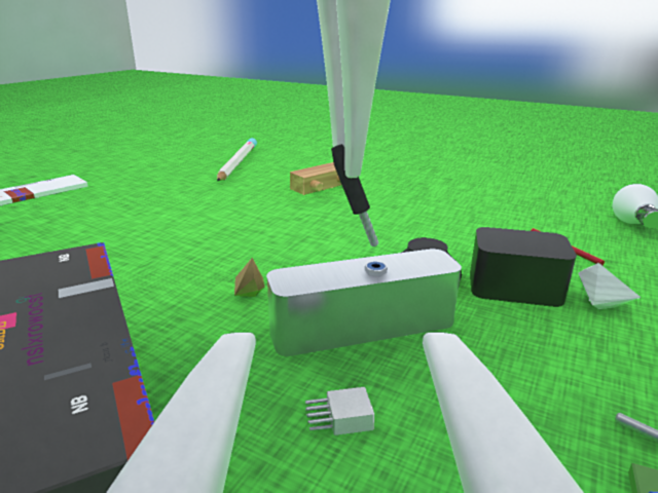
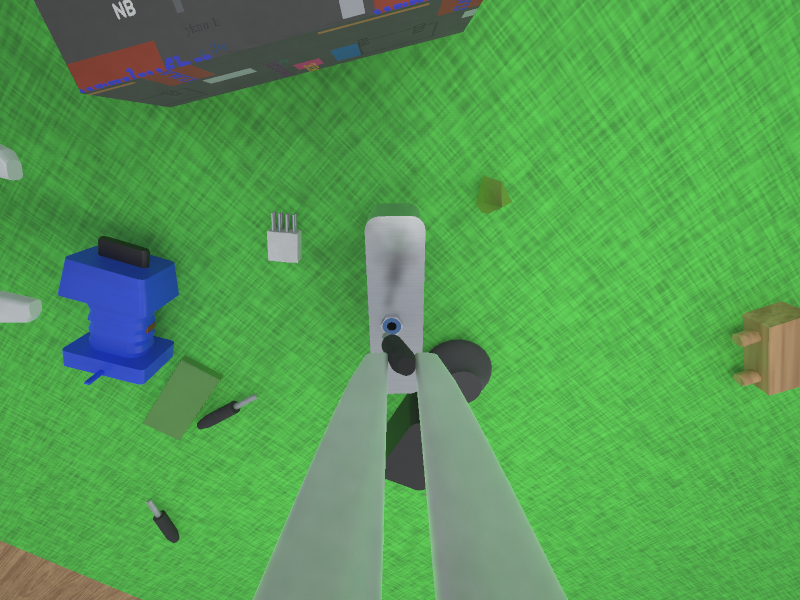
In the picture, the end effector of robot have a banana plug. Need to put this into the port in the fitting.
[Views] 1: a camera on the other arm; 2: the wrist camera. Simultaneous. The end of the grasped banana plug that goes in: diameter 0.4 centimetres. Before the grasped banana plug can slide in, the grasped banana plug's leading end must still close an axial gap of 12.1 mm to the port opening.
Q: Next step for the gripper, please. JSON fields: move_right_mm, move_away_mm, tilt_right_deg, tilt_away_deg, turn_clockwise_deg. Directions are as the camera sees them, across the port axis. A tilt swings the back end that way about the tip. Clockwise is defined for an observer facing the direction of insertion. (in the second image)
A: {"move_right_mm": 2.2, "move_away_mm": 1.8, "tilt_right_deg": -8, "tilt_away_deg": 21, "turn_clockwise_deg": 0}
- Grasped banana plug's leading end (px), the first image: (375, 245)
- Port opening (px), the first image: (376, 265)
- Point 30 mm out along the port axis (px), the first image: (379, 206)
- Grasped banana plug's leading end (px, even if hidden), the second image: (386, 336)
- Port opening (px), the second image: (391, 326)
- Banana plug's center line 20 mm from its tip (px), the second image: (393, 346)
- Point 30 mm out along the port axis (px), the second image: (391, 364)
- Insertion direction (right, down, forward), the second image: [0.00, -0.41, 0.91]
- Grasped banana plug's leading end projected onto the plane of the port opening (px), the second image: (387, 322)
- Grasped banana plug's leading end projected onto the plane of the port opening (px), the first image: (373, 268)
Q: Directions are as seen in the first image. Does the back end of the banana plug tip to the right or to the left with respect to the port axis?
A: Left
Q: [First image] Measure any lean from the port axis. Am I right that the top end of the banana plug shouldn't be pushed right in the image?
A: No
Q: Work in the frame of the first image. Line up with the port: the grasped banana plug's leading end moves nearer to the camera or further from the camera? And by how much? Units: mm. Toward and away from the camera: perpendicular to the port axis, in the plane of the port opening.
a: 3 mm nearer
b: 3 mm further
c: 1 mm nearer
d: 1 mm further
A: b
